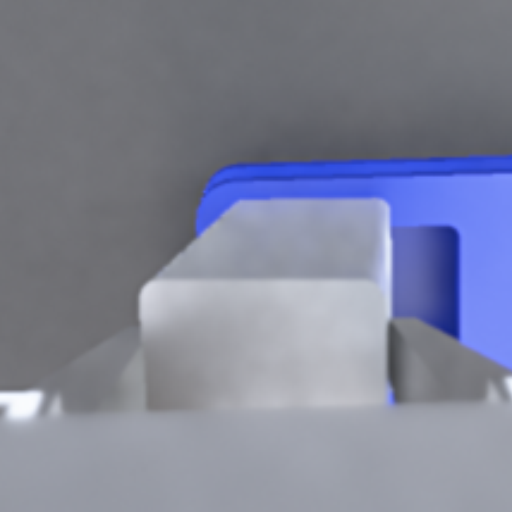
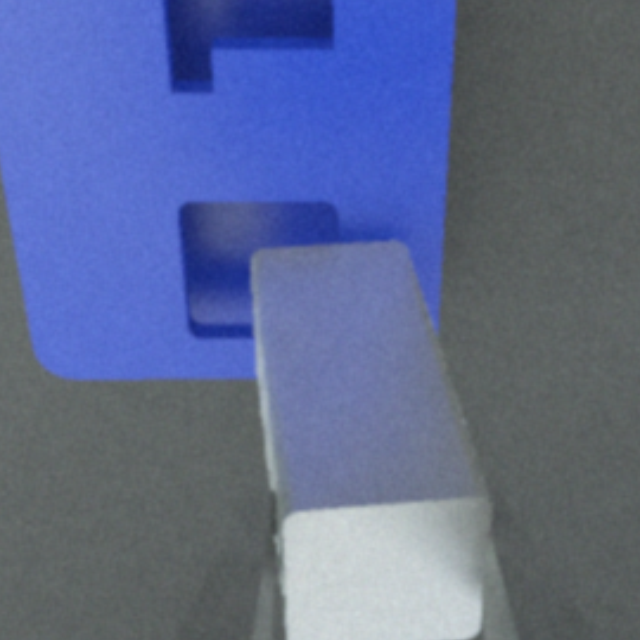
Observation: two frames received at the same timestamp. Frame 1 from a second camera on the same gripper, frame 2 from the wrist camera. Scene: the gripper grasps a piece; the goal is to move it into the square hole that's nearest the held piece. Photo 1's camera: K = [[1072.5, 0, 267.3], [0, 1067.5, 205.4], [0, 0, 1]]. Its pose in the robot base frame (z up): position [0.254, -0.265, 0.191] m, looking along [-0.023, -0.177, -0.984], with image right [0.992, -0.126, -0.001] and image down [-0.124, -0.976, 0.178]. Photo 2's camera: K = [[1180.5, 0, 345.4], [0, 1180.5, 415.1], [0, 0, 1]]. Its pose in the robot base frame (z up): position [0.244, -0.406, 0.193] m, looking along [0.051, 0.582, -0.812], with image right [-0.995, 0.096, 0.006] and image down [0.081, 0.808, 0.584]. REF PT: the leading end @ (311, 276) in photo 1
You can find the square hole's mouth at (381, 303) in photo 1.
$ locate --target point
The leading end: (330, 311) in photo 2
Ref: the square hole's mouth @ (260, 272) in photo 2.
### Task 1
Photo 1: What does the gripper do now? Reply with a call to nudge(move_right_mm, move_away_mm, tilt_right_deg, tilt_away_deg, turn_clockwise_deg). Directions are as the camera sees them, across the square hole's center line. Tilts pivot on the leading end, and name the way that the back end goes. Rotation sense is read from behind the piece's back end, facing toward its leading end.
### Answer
nudge(9.7, 8.3, 6, 4, 0)
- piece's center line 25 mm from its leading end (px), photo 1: (296, 314)
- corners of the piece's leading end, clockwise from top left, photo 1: (230, 199), (390, 198), (392, 353), (235, 352)
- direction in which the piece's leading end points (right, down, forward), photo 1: [0.12, -0.14, 0.98]
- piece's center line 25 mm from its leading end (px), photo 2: (349, 402)
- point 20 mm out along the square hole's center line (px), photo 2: (253, 337)
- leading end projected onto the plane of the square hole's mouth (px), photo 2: (330, 302)
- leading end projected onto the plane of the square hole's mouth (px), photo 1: (310, 272)

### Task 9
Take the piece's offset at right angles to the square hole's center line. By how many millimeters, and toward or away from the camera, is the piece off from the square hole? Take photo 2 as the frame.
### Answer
5 mm away from the camera.

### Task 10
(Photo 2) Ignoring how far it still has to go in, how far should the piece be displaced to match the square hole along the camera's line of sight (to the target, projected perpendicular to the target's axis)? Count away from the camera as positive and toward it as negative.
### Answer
-5 mm
